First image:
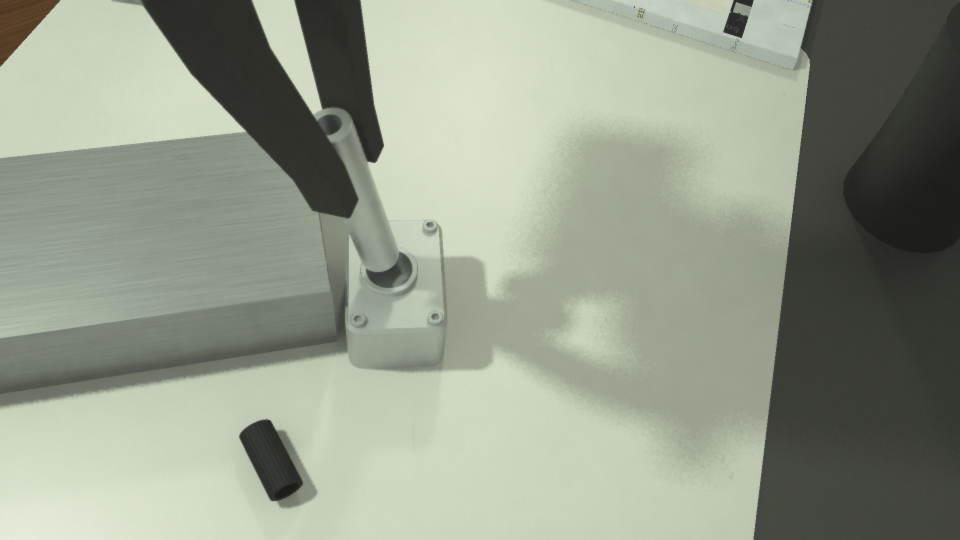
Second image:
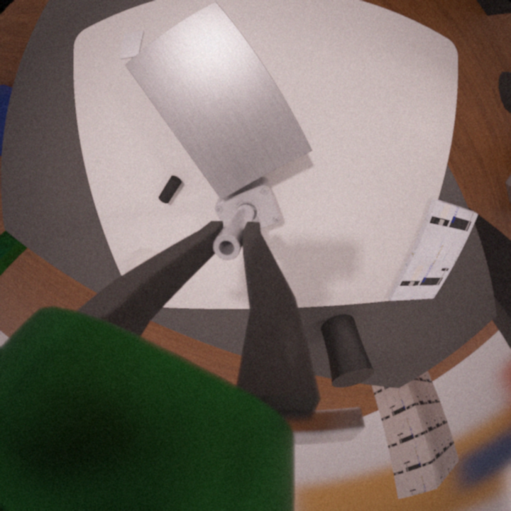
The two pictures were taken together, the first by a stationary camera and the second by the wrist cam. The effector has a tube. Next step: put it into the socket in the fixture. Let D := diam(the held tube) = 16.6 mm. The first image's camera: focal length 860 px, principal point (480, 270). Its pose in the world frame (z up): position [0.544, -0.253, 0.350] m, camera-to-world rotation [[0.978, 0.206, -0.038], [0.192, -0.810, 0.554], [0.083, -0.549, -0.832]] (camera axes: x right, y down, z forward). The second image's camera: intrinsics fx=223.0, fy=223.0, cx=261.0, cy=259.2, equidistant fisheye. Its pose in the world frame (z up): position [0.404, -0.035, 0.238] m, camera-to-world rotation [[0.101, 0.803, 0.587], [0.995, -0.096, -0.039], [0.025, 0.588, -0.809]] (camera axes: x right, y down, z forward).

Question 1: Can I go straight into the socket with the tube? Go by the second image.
No. Swing the tube's back end 6.2 degrees right and 9.6 degrees away from the camera, pivoting on its tip. Move the tube 1.6 mm right and 3.5 mm away from the camera. Then push it straight in.
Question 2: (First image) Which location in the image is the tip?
(380, 255)
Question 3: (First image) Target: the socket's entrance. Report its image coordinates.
(389, 268)
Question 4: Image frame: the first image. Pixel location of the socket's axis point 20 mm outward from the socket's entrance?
(388, 241)
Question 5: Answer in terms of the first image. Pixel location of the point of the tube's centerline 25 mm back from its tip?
(366, 222)
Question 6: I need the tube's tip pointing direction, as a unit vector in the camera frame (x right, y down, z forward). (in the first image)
[0.11, 0.52, 0.85]
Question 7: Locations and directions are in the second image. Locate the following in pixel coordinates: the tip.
(245, 213)
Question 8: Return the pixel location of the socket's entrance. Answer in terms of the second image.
(247, 212)
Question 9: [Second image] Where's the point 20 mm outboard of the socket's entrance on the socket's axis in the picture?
(246, 221)
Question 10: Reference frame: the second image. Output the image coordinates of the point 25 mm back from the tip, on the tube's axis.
(241, 220)
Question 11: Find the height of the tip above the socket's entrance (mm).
10.0
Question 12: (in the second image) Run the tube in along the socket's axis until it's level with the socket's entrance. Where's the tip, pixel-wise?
(245, 209)
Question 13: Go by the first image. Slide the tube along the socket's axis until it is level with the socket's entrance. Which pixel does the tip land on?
(380, 268)
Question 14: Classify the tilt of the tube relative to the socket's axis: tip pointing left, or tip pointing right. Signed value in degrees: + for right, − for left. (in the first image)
11.3
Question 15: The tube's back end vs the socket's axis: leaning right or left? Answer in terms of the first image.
left
